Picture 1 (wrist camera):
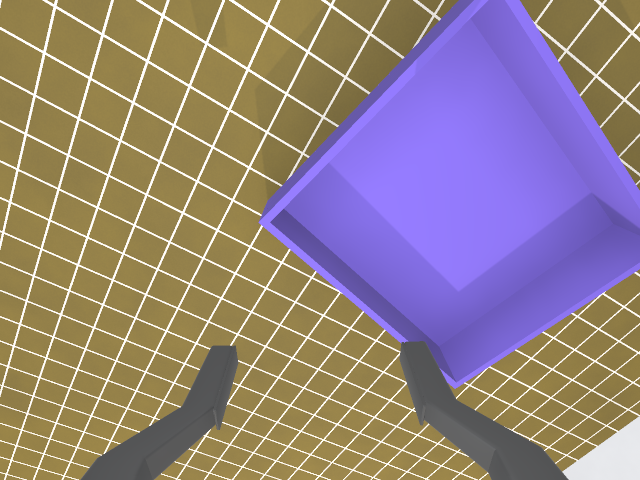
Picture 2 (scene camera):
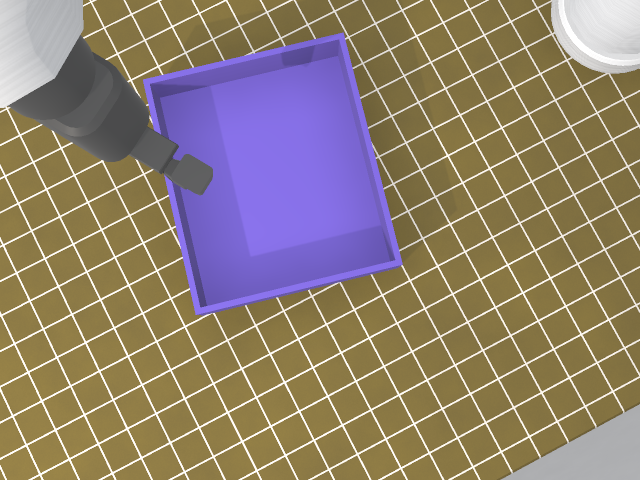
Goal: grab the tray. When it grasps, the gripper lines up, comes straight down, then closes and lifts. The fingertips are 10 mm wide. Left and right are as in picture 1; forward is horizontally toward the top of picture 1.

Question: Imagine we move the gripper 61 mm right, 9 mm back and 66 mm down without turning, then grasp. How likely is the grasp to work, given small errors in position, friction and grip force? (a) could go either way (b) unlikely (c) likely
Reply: a

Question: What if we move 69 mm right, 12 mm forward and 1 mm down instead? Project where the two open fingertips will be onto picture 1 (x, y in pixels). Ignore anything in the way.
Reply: [395, 329] and [561, 326]

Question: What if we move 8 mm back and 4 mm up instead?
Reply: [237, 373] and [400, 370]

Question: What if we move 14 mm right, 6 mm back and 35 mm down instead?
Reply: [277, 315] and [408, 312]

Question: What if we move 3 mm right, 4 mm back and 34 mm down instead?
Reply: [255, 314] and [389, 312]

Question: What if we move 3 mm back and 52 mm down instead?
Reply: [256, 293] and [378, 291]

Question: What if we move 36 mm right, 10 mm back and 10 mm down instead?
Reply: [319, 354] and [468, 351]

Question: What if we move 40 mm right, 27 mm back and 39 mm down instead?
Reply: [324, 341] and [448, 339]
